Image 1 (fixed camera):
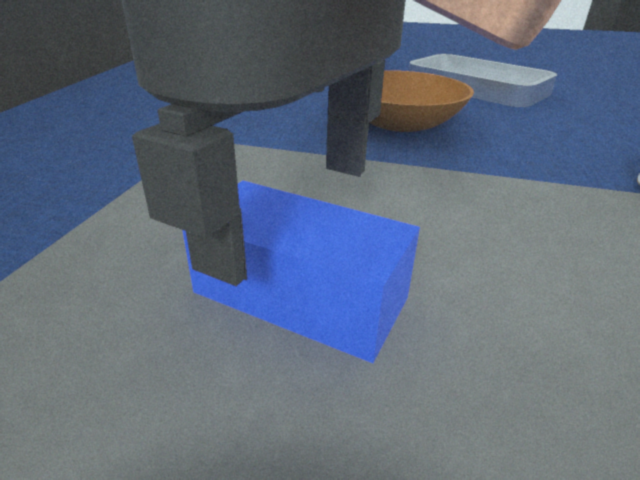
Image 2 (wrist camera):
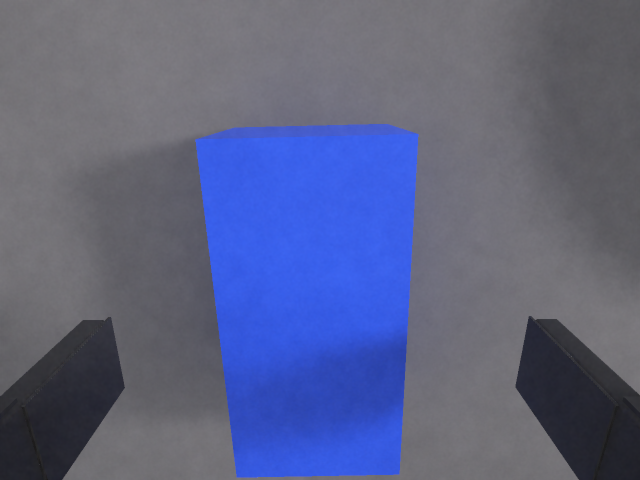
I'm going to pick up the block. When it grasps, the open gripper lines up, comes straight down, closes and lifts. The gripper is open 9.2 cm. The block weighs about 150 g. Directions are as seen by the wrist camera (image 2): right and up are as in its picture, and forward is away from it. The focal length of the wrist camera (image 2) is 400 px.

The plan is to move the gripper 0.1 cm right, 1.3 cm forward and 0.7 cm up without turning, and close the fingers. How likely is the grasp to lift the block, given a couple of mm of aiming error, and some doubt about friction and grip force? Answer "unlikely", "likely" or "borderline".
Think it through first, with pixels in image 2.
Open fingertips: (147, 312) and (501, 312)
Their height above the table: 3.1 cm
Way in: clear.
The fingers overlap it by 0.9 cm from their tips.
Width at the pads: 4.4 cm
Once gripped, the pads press on it head-on.
Weight: about 150 g
Center of mass: (314, 295), 0.1 cm horizontally from the middle of where it's gripped
The pads can hold that.
Answer: likely

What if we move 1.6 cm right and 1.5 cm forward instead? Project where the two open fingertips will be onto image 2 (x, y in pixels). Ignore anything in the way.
(208, 337) and (554, 336)

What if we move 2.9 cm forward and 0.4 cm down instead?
(166, 339) and (473, 339)
